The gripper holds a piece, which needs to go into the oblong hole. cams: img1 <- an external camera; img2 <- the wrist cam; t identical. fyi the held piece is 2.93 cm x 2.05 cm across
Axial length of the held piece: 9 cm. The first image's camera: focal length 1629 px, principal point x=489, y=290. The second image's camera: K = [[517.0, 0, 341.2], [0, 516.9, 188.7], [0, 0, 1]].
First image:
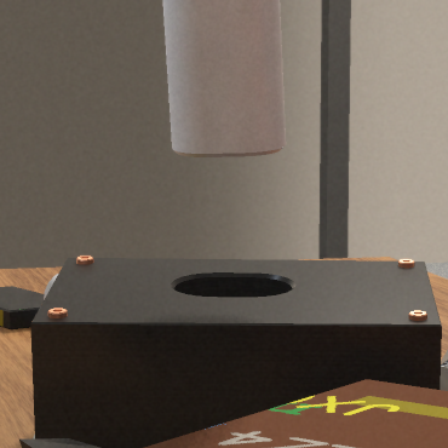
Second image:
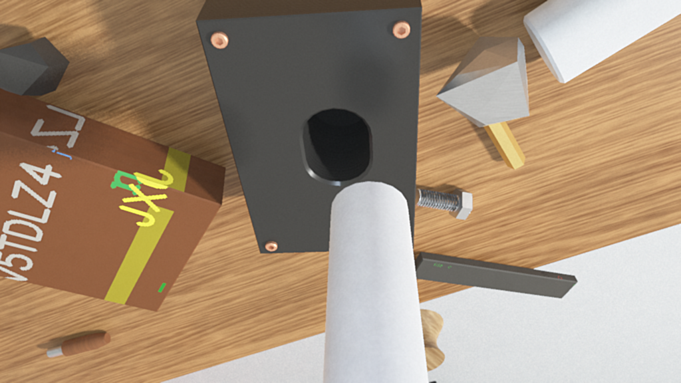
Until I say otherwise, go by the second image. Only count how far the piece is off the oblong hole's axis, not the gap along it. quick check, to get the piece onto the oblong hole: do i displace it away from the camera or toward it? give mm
away from the camera, 2 mm
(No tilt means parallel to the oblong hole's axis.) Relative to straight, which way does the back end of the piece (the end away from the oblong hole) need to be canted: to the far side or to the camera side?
Far side
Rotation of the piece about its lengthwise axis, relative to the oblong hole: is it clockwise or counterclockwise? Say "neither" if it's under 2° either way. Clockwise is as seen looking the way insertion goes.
neither
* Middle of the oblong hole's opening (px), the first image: x=233, y=284
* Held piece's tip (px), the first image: x=229, y=150
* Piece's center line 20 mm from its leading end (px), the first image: x=225, y=73
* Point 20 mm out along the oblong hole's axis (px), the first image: x=233, y=209
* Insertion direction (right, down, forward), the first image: [-0.04, 0.96, 0.27]
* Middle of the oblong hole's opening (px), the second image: x=336, y=149
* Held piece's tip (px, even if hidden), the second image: x=369, y=220
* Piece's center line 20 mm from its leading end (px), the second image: x=371, y=276
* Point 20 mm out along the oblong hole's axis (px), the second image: x=334, y=191
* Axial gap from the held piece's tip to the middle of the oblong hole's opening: 0.033 m
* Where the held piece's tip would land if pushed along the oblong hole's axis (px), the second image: x=367, y=144
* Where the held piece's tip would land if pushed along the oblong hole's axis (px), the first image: x=230, y=274
